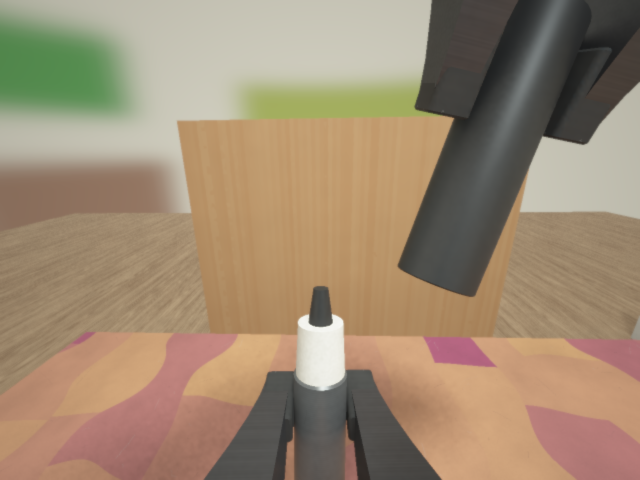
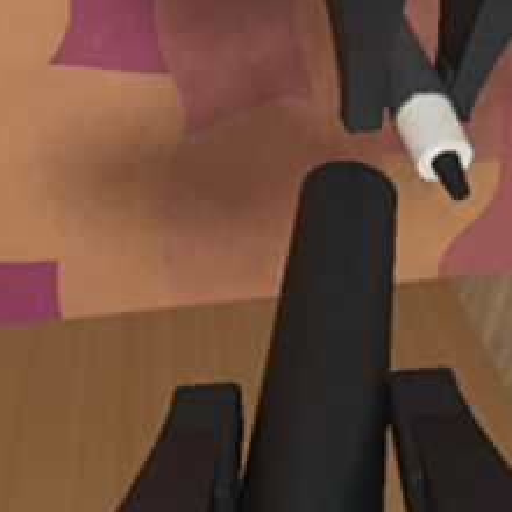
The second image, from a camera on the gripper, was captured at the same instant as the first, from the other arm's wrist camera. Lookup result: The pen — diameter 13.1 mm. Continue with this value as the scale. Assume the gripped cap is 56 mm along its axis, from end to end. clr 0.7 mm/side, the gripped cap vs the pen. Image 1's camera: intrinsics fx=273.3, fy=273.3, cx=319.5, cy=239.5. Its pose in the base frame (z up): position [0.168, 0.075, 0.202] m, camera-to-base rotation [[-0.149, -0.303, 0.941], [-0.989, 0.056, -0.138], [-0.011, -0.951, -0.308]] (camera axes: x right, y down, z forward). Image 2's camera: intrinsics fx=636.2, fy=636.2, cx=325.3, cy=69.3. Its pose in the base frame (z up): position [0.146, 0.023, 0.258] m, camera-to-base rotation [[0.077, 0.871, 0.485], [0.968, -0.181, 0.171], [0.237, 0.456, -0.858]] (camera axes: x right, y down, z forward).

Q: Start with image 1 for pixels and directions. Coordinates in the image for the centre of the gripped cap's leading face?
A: (433, 280)
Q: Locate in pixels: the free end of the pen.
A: (320, 288)
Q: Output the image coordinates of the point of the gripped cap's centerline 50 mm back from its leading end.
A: (524, 55)
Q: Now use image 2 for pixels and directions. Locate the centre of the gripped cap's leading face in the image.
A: (349, 193)
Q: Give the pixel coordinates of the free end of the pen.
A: (461, 194)
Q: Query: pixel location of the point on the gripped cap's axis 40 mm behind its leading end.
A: (319, 435)
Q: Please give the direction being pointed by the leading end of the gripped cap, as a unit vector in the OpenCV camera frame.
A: [0.12, -0.60, 0.79]
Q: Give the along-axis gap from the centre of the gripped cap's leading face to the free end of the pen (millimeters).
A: 4.5 mm
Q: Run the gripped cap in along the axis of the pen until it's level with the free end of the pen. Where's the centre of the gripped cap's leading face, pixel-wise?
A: (343, 174)
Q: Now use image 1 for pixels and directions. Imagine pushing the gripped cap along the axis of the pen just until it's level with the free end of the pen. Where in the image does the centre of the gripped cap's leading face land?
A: (432, 300)
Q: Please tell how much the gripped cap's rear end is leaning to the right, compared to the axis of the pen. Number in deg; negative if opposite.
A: +18.2
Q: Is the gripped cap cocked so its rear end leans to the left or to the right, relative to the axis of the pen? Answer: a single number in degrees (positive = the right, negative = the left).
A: +18.2
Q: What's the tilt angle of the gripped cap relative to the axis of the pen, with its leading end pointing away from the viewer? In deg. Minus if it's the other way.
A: -4.4
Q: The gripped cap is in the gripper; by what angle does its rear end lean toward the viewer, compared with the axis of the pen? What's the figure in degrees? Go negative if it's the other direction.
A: -4.4
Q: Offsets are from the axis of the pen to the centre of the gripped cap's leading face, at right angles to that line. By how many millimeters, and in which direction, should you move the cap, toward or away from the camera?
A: 3.6 mm away from the camera
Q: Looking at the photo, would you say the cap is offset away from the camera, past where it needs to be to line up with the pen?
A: No
